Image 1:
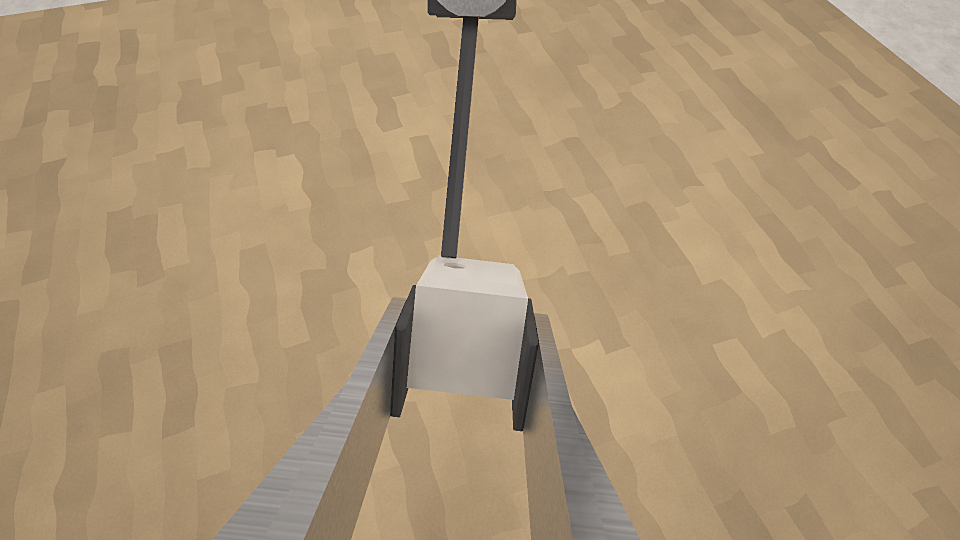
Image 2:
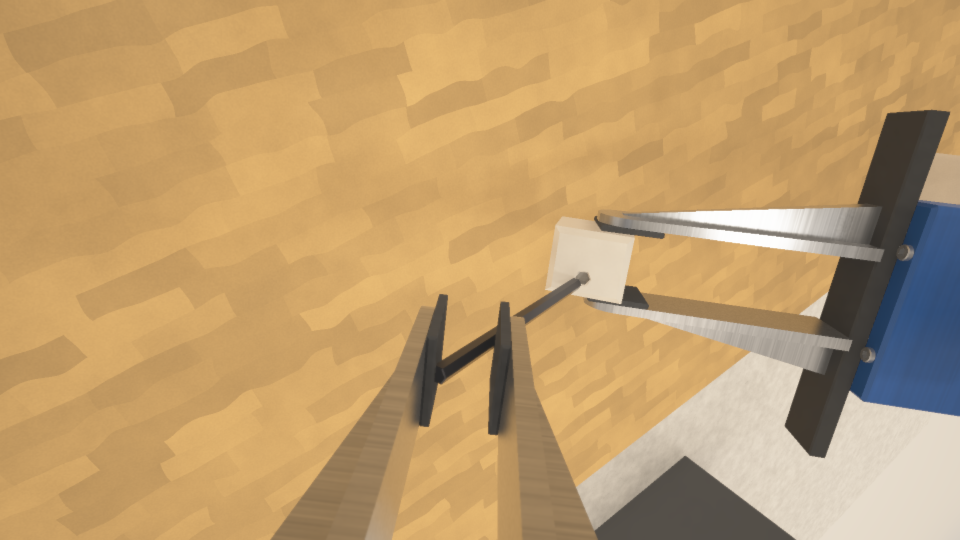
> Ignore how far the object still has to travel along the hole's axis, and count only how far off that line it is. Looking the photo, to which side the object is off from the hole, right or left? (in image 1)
Left
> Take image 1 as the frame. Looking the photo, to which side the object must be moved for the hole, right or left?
Right
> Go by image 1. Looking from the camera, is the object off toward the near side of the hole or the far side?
Far side
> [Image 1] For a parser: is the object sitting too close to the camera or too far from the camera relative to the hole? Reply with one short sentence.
It is too far from the camera.
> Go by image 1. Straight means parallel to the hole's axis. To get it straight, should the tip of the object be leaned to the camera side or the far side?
Lean it 15° to the far side.
